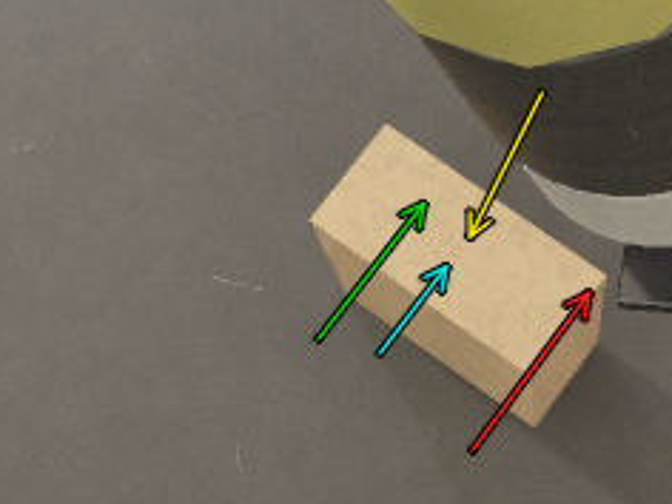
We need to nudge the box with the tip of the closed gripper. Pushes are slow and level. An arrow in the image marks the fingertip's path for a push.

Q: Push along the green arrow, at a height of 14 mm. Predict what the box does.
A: It slides, and turns clockwise by about 50° (seen from above).
